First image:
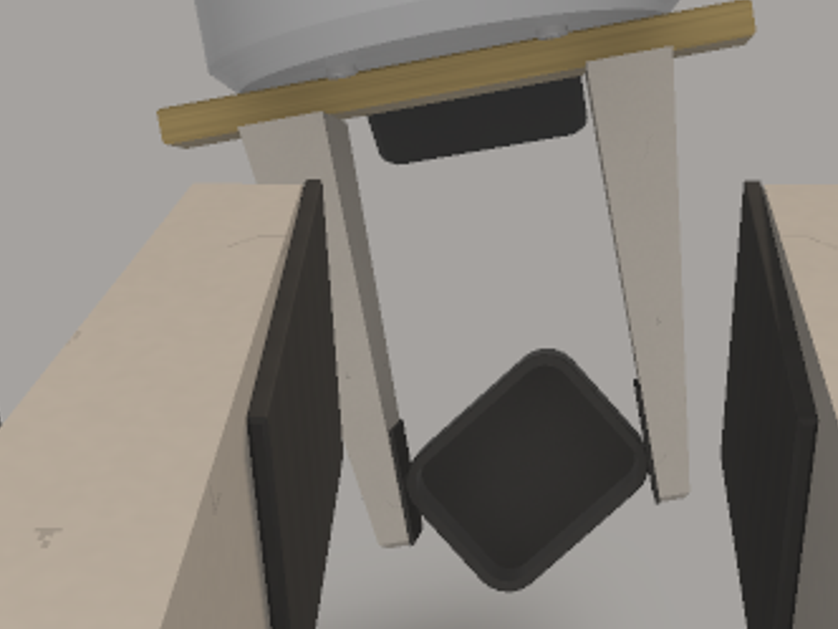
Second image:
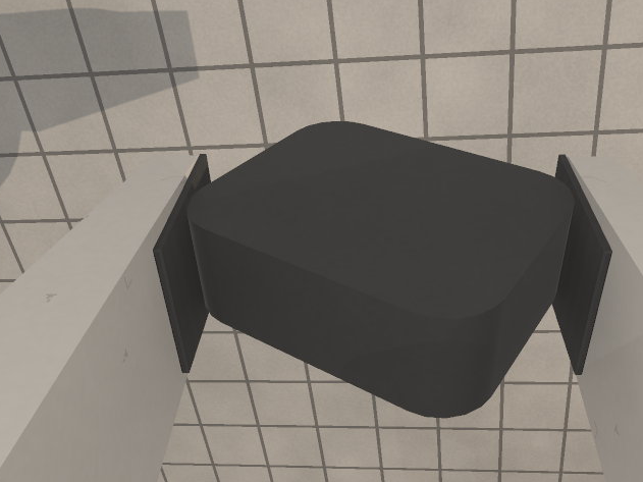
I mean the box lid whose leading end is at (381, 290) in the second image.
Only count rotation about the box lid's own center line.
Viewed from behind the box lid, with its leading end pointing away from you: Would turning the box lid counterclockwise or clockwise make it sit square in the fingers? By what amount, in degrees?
32° counterclockwise
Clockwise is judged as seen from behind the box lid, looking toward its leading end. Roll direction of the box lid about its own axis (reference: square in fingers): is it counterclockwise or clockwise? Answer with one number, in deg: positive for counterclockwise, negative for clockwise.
-32
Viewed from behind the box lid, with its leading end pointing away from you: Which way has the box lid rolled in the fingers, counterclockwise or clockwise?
clockwise
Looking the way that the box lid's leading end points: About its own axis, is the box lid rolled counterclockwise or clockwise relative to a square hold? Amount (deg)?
32° clockwise
